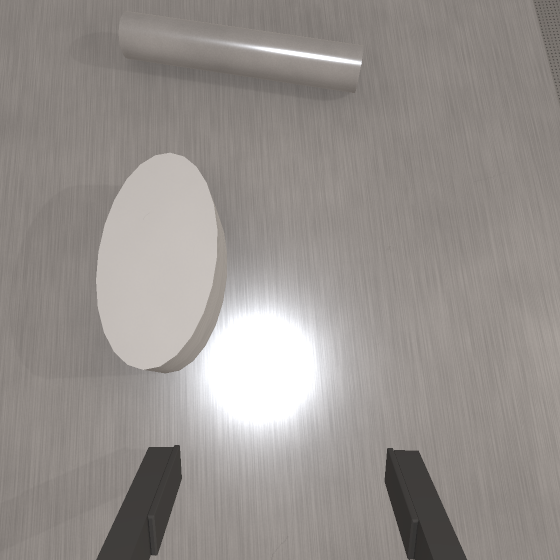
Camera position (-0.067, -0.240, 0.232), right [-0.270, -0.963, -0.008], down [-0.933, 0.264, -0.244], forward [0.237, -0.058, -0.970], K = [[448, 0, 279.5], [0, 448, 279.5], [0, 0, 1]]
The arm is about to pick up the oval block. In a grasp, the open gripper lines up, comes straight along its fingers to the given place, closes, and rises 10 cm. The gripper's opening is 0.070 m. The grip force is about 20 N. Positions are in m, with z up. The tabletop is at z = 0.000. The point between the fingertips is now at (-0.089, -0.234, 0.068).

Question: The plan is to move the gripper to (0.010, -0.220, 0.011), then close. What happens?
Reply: A finger hits the oval block on the way in.
